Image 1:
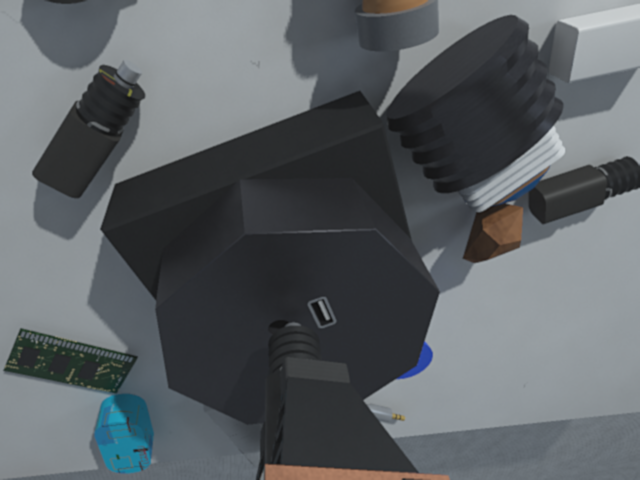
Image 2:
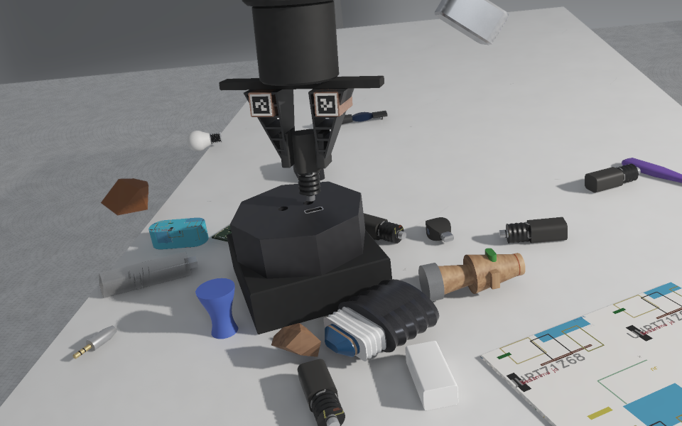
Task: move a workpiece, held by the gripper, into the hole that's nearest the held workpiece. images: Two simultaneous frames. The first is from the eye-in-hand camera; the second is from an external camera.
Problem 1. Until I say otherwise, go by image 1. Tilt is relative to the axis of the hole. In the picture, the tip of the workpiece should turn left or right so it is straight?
left
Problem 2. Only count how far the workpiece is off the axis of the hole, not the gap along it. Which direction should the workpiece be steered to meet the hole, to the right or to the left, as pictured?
It should be steered to the left.
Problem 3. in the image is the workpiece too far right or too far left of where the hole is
too far right
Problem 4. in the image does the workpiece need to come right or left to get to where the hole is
left
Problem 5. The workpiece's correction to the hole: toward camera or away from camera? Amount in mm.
Away from camera, 2.2 mm.
